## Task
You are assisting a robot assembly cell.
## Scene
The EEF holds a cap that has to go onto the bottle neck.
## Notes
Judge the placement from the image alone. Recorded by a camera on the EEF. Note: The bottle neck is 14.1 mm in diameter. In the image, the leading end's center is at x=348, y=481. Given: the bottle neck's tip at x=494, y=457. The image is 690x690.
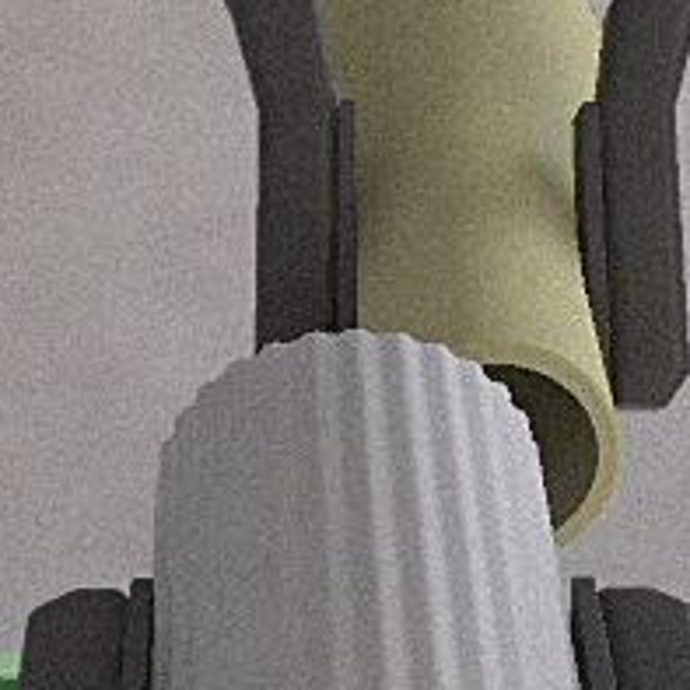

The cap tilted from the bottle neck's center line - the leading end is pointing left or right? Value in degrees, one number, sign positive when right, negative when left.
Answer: -1
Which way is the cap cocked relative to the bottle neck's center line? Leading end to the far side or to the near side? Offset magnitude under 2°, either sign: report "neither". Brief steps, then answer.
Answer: If it were straight, the cap would be seen about 34° from end-on
It's seen about 44° from end-on
Its back end leans 44 - 34 = 10° to the far side, so its leading end points to the near side
Final answer: near side
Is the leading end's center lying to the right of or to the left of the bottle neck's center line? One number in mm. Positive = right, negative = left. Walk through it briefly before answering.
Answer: Leading end at x=348, y=481, bottle neck at x=494, y=457
Gap along the axis ≈ 1.8 mm
Pushed straight on, it lands at x=347, y=461
Its miss has a component of 146.5 px left
Scale that way ≈ 18.18 px/mm
Offset = 146.5 / 18.18 = 8.1 mm
Final answer: -8.1
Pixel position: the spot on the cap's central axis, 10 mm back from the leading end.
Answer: x=358, y=627
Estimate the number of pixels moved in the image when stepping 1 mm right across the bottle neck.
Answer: 18.2
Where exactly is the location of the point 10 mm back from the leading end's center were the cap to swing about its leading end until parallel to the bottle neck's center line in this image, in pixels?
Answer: x=353, y=601
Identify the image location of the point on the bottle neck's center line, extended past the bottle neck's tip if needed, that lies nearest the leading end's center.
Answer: x=497, y=477
